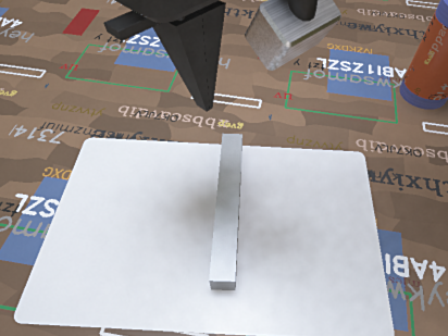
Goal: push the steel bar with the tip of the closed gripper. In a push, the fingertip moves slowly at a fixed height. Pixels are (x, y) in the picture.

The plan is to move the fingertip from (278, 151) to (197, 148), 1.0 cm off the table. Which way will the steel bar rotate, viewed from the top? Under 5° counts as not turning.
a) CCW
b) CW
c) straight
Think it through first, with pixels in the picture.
In the picture, it goes mostly left.
The center of mass is at (228, 204).
The push's line passes above the center of mass.
Pushing left, above the center of mass, turns it counterclockwise.
Answer: a
